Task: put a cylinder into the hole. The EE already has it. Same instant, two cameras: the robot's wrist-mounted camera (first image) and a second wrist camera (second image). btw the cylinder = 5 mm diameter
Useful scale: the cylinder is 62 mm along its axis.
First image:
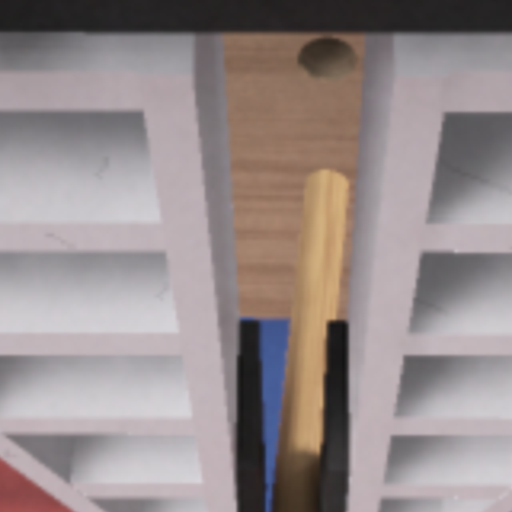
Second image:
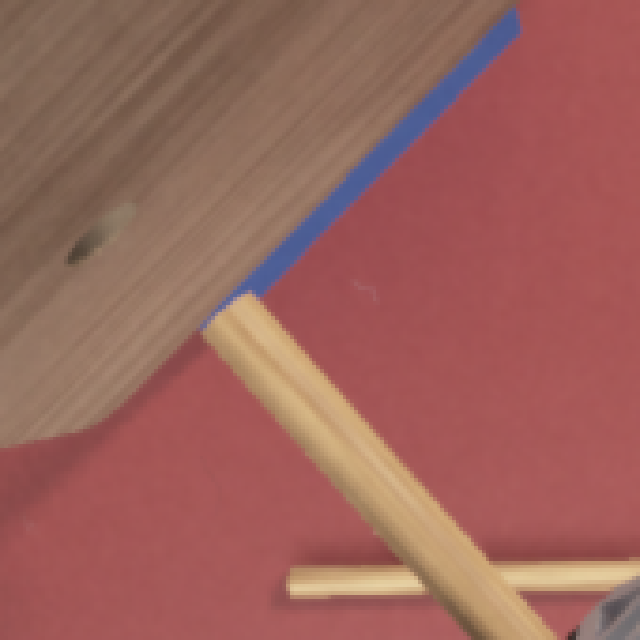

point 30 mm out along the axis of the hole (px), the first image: (320, 285)
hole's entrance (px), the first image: (327, 59)
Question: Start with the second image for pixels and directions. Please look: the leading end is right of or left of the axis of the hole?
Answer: right
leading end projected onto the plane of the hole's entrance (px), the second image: (152, 238)
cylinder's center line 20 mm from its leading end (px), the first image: (312, 330)
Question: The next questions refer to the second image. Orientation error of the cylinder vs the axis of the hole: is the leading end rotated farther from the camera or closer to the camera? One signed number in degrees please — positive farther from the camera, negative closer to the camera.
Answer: -1
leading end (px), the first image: (326, 184)
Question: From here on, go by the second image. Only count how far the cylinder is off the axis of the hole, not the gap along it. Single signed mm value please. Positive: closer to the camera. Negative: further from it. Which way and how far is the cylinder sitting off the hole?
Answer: -10.7
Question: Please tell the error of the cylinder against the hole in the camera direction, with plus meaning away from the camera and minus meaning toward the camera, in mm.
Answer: +10.7 mm
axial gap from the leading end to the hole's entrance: 0.0082 m
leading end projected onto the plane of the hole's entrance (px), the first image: (328, 129)
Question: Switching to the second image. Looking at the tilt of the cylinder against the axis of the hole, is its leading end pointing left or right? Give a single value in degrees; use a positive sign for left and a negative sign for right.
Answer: -3
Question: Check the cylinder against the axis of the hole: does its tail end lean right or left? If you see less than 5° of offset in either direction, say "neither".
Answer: neither
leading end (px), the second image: (226, 313)
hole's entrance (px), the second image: (101, 235)
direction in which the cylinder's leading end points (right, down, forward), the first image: [0.09, -0.91, 0.40]
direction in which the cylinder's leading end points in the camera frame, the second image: [-0.66, -0.75, 0.02]
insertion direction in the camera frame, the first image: [0.03, -0.91, 0.41]
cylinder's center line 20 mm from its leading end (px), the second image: (399, 508)
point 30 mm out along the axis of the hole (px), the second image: (404, 540)
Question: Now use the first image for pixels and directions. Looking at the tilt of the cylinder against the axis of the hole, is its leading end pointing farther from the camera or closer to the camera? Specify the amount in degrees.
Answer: 0°
